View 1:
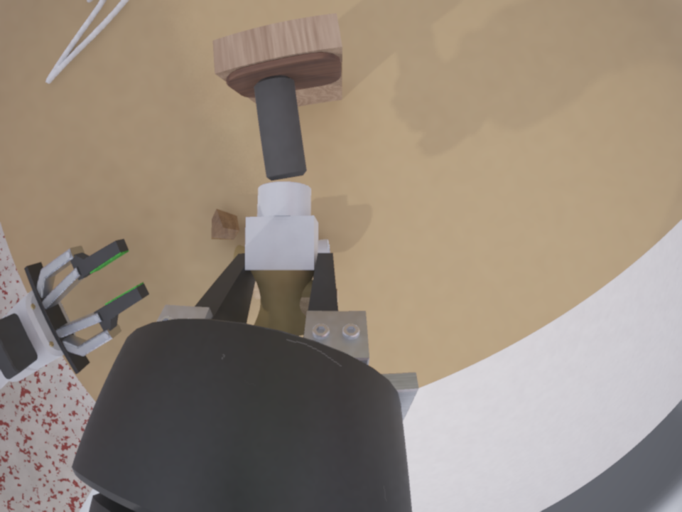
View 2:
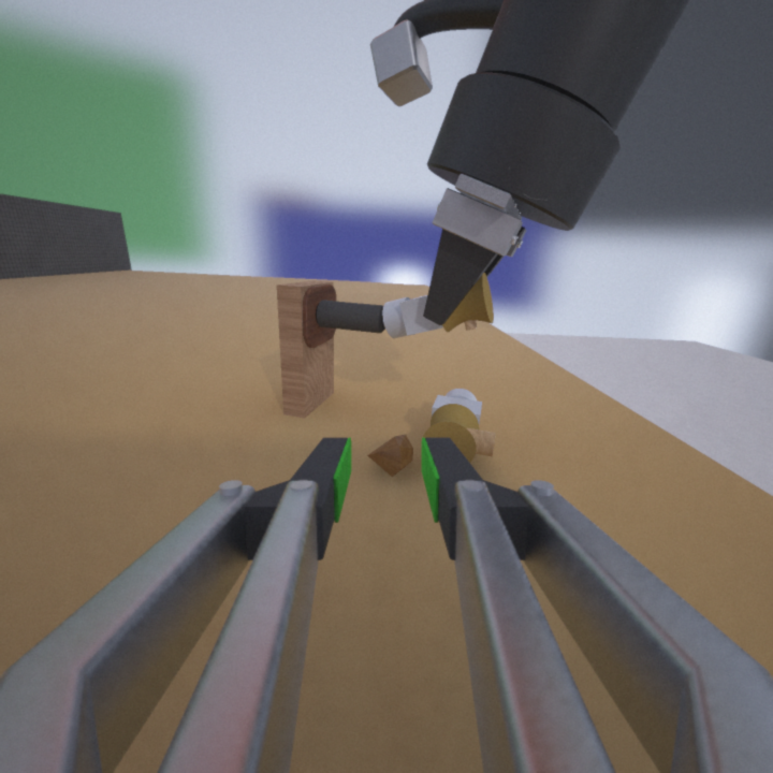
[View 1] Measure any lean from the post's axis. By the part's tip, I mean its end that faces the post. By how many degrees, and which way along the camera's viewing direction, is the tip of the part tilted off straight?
17° away from the camera
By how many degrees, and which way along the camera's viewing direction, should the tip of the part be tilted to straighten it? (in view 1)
17° toward the camera
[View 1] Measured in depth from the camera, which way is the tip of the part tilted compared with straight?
Away from the camera
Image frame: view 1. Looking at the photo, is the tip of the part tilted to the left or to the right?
To the right.
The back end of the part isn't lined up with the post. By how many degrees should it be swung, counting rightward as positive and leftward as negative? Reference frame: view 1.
+11°
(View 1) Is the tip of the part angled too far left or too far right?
Too far right
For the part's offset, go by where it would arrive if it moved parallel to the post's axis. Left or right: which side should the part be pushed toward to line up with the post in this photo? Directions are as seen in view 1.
right
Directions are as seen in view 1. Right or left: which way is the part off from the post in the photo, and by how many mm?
Left, 1.9 mm
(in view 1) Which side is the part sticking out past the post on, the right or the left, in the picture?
left
